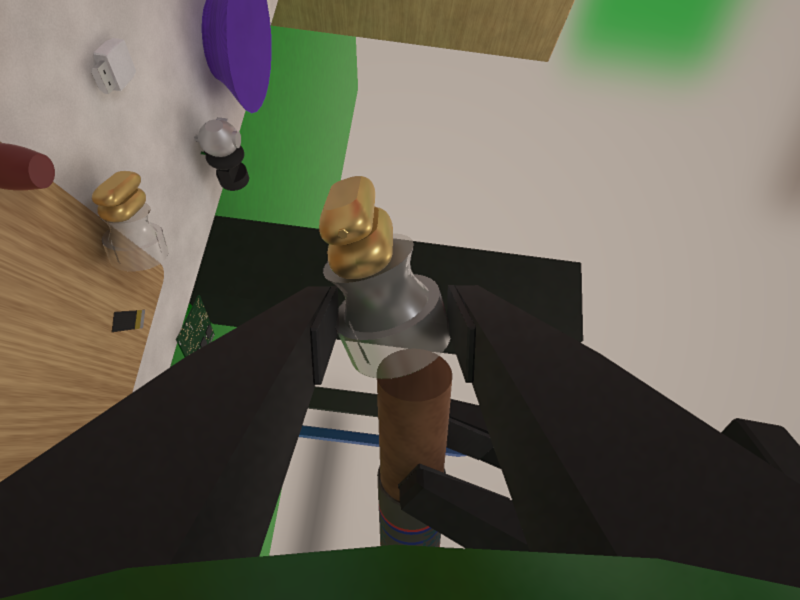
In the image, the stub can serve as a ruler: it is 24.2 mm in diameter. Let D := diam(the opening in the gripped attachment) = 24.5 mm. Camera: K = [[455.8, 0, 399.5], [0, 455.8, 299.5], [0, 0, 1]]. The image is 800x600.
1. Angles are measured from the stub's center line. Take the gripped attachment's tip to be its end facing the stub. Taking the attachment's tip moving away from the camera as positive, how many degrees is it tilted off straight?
-1.9°
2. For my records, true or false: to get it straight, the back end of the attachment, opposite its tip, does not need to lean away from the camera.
True
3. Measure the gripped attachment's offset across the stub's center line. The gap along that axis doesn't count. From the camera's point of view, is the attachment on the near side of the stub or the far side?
The far side.
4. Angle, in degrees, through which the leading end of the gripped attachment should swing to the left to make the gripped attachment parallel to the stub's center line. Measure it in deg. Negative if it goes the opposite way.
+17.0
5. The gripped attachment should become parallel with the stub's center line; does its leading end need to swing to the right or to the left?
Left
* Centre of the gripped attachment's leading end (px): (400, 342)
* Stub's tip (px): (414, 373)
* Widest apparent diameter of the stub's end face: 76 px
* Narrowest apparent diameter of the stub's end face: 52 px
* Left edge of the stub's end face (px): (376, 372)
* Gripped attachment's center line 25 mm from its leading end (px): (374, 274)
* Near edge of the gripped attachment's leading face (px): (398, 377)
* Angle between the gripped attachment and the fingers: 75.4°
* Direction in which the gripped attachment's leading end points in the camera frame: [0.29, 0.81, 0.51]
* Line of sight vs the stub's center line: 46.7°
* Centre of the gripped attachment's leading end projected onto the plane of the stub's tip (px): (400, 367)
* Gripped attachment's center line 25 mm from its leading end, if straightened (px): (400, 273)
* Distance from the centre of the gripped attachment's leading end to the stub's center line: 5.3 mm
